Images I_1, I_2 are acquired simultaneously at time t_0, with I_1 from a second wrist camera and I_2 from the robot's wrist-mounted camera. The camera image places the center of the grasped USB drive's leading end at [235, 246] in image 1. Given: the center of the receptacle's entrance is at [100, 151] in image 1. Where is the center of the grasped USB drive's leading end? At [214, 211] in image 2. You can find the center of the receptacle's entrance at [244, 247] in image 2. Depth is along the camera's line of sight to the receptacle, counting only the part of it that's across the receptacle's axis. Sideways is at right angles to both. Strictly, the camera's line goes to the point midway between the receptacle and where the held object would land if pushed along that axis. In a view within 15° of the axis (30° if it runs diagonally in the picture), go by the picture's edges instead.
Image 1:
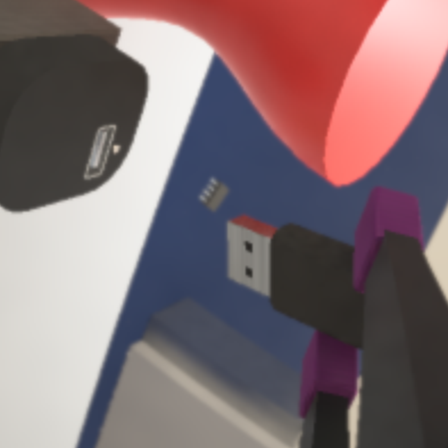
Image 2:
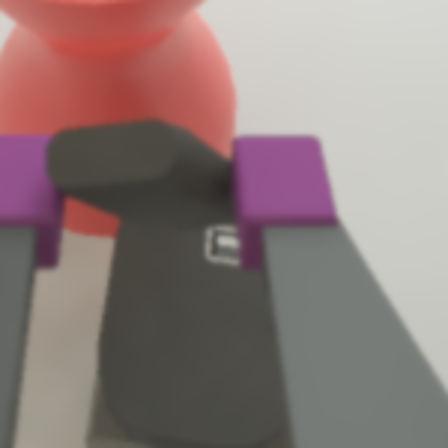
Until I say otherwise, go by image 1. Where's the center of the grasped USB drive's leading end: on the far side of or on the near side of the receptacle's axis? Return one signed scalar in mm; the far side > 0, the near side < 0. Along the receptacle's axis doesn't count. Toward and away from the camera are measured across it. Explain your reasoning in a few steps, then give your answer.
Image 1: leading end at [235, 246], receptacle at [100, 151]
Image 2: leading end at [214, 211], receptacle at [244, 247]
Let g be the gap along the axis, d the offset away from image 1's camera, and s the offset downward in image 1
s ≈ -0.2 mm
In image 1 it looks 31.0 mm out along the axis: 0.84 g + 0.54 d = 31.0
In image 2 it looks 3.6 mm out along the axis: 0.31 g + 0.86 d - 0.4 s = 3.6
Solving: g = 44.6 mm, d = -12.0 mm
=> -12.0

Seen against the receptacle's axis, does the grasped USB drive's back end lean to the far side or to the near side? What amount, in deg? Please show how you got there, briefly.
If it were straight, the grasped USB drive would be seen about 69° from end-on
It's seen about 50° from end-on
Its back end leans 69 - 50 = 19° to the near side, so its leading end points to the far side
=> 19° to the near side
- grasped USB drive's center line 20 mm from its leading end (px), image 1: [316, 281]
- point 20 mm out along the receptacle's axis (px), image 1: [163, 197]
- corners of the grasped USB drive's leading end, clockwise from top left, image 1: [226, 220], [243, 214], [244, 270], [227, 277]
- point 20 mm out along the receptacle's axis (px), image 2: [253, 208]
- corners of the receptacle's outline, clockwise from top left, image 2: [212, 228], [280, 238], [278, 266], [209, 256]
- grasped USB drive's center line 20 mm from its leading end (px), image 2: [172, 187]
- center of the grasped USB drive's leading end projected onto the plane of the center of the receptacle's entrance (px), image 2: [202, 301]
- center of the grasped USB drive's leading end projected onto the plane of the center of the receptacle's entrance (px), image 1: [76, 133]
